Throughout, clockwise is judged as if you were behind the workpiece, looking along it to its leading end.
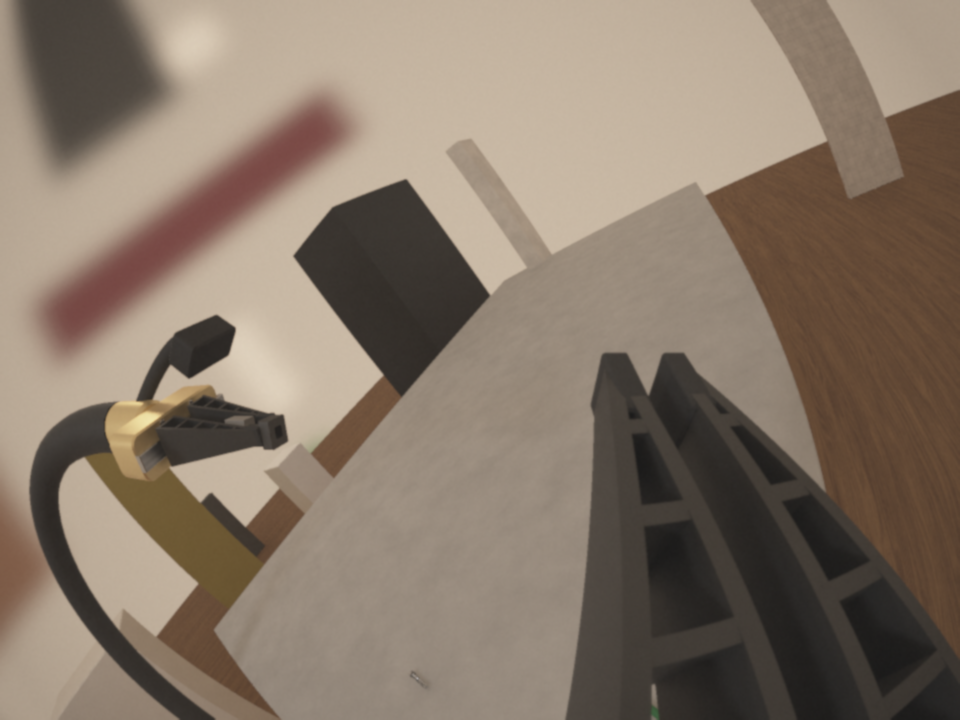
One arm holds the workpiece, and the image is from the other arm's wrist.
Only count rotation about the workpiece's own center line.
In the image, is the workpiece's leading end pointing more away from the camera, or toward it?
toward

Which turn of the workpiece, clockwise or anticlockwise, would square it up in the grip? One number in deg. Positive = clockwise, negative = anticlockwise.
12.3
